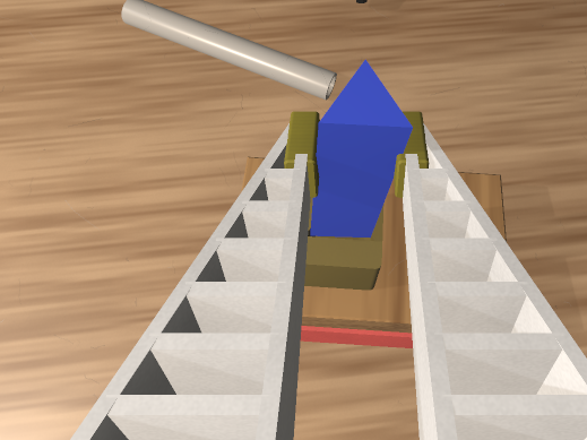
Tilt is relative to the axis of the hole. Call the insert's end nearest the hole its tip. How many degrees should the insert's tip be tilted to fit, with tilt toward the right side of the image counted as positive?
3°
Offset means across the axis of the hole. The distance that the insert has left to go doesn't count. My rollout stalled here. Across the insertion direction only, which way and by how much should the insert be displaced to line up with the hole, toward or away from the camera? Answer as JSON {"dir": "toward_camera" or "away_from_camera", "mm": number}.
{"dir": "away_from_camera", "mm": 4.6}
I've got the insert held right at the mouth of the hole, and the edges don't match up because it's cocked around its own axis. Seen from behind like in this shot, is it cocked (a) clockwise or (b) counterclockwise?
b
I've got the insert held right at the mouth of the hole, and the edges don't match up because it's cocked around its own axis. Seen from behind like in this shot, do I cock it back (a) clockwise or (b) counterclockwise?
a
